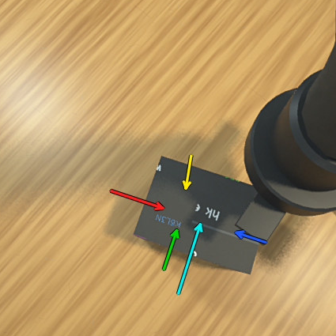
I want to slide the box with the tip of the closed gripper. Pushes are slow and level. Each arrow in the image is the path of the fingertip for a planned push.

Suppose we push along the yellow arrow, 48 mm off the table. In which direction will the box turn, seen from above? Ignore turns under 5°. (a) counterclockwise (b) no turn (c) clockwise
a
